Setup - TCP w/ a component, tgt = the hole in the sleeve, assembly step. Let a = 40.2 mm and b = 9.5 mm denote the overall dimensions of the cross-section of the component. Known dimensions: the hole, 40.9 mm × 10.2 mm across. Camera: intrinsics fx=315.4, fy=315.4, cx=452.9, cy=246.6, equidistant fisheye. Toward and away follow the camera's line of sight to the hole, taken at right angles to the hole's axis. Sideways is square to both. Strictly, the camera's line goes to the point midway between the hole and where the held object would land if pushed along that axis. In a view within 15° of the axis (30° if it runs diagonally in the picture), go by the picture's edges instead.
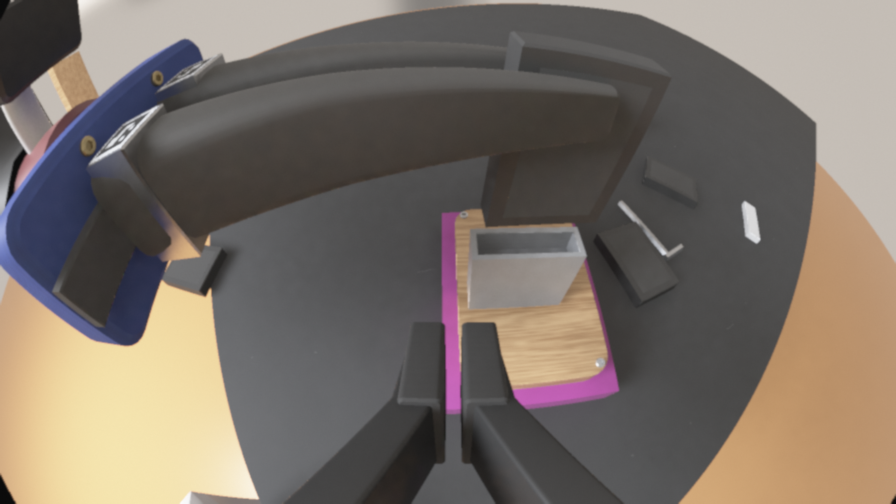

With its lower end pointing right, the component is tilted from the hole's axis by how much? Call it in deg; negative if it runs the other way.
-4
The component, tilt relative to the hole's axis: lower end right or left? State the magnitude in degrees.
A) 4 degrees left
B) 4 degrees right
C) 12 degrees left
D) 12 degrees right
A
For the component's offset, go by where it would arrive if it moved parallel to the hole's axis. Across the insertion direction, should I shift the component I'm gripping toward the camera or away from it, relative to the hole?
I should shift it away from the camera.
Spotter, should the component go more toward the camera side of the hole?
No
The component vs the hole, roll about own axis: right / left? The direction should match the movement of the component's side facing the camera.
Right
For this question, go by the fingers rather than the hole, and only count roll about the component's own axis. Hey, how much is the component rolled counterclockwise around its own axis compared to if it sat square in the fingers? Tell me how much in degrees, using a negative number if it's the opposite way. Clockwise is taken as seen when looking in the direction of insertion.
0
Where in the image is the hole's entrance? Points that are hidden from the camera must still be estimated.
(528, 242)
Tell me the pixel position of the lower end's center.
(540, 214)
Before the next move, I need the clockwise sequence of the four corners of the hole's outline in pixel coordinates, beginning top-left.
(476, 233), (573, 231), (579, 251), (478, 254)
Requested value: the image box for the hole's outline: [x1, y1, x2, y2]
[476, 231, 579, 254]
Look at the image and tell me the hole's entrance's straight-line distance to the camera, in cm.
12.5 cm
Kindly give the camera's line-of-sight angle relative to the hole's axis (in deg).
40 degrees
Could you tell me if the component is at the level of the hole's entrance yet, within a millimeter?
No
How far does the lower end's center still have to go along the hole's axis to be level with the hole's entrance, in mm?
19.6 mm
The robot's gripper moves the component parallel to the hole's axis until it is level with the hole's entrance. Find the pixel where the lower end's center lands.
(529, 249)
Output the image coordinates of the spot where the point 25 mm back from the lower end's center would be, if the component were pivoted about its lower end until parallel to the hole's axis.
(556, 155)
